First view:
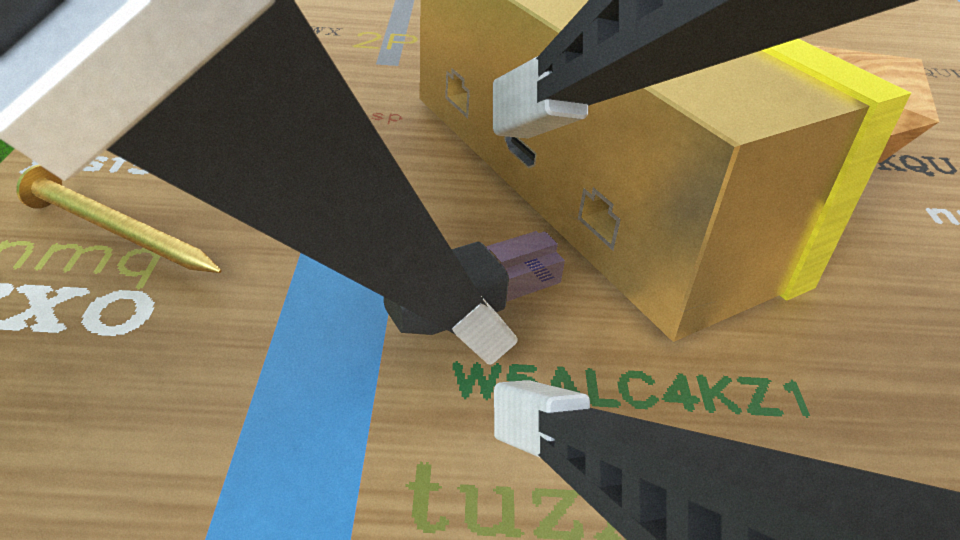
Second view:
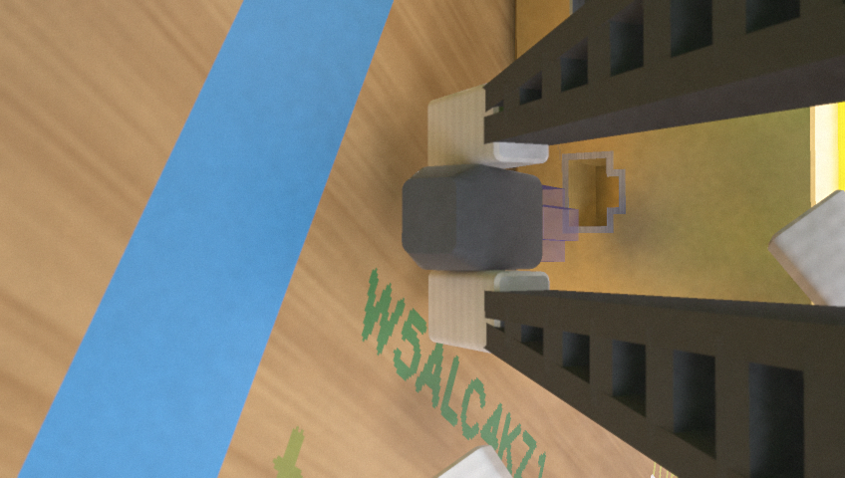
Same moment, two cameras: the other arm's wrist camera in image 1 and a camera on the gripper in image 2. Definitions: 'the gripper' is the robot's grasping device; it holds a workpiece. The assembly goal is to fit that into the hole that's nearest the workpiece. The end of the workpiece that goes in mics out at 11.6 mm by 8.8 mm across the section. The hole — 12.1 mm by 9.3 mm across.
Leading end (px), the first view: (549, 256)
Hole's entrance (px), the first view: (598, 219)
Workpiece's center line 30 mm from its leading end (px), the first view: (430, 295)
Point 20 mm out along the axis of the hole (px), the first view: (530, 241)
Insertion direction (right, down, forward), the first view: [0.86, -0.29, 0.42]
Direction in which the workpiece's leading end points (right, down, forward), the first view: [0.87, -0.28, 0.41]
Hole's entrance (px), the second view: (587, 192)
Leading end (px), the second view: (546, 225)
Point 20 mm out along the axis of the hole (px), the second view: (545, 186)
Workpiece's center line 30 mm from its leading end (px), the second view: (461, 218)
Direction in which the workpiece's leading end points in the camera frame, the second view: [0.51, 0.02, 0.86]
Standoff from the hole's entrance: 18.8 mm
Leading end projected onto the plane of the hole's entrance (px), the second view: (586, 227)
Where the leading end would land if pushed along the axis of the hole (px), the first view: (614, 234)

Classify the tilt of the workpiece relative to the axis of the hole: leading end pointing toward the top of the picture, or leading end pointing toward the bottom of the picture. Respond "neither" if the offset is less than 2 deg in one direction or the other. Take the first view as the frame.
neither

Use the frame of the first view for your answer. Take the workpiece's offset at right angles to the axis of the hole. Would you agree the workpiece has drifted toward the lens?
Yes

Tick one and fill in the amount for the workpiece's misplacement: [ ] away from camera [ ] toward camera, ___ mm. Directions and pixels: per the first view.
Toward camera, 4.2 mm

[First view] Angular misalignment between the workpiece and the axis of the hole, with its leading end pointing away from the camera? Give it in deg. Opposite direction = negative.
-1

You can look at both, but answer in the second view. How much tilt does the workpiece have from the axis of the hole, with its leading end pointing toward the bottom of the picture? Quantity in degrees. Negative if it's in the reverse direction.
1

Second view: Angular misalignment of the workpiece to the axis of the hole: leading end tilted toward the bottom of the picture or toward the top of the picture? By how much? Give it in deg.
Down, 1 deg
